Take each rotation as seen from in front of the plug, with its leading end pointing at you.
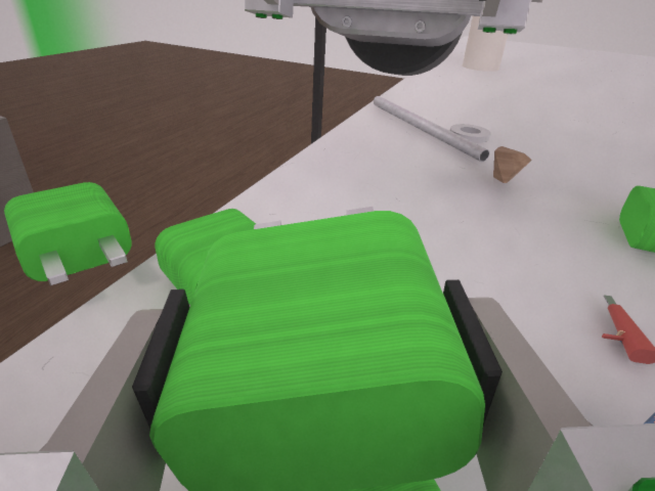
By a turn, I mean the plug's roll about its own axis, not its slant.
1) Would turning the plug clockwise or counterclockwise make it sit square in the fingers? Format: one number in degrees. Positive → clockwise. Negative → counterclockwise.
-8
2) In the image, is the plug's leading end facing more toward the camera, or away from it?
Away
